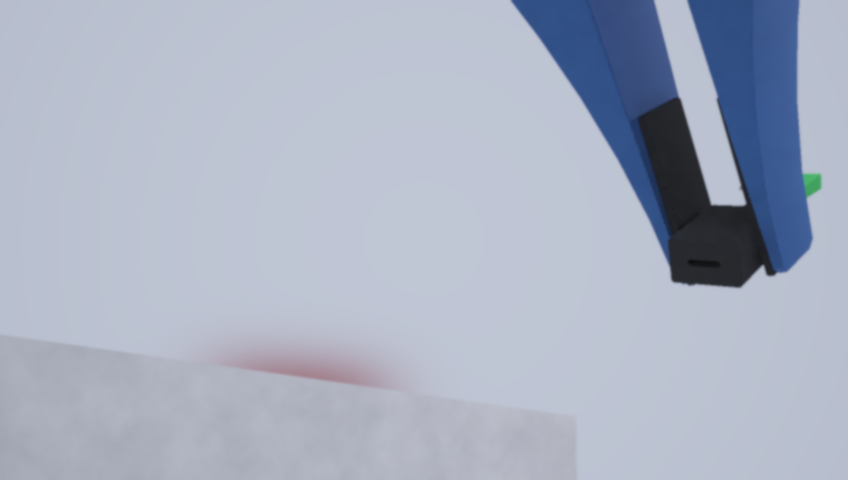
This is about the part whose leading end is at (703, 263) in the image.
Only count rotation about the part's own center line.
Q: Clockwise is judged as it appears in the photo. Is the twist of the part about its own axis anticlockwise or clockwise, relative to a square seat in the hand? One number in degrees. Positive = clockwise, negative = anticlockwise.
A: 12
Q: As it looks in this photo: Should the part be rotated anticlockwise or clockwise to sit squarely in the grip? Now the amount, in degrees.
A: anticlockwise, 12 deg
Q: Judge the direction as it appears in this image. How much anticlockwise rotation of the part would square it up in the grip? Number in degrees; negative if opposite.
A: 12
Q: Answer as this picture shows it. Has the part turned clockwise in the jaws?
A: yes
